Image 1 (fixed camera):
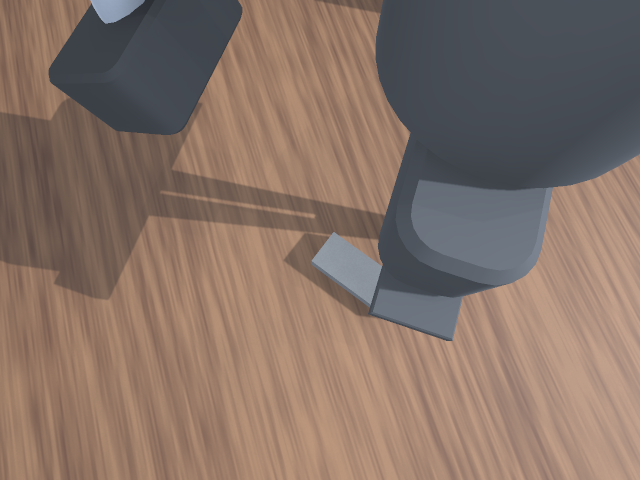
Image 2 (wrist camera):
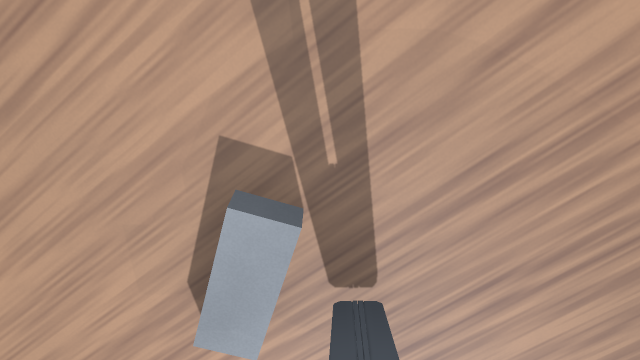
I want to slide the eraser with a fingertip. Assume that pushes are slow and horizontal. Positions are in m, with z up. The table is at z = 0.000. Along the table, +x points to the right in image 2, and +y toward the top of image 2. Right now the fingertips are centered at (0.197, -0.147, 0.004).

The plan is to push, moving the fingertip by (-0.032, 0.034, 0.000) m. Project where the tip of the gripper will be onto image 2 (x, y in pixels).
(248, 211)

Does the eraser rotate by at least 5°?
Yes.
